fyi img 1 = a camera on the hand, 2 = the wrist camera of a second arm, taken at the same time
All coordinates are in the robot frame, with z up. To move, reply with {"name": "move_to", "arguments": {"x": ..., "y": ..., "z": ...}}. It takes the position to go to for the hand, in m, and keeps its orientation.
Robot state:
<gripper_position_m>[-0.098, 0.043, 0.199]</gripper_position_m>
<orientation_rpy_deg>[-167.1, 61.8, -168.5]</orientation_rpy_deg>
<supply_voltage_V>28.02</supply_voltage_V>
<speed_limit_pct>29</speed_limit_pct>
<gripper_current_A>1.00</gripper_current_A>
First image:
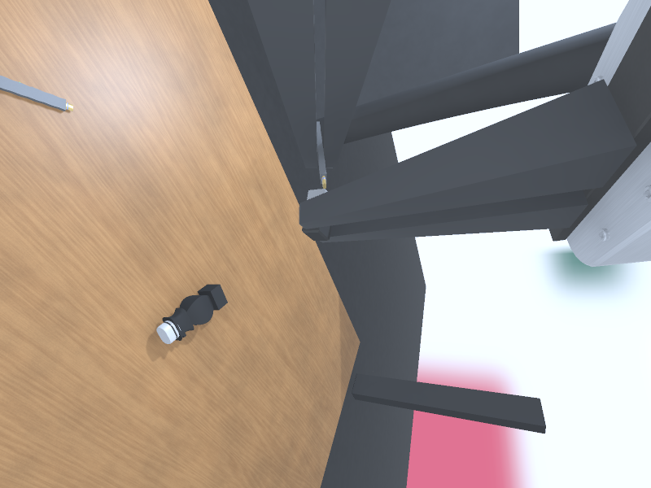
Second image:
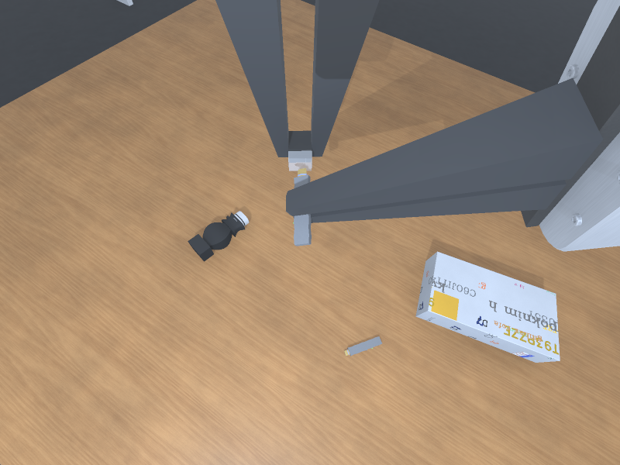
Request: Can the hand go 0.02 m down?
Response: {"name": "move_to", "arguments": {"x": -0.098, "y": 0.043, "z": 0.179}}
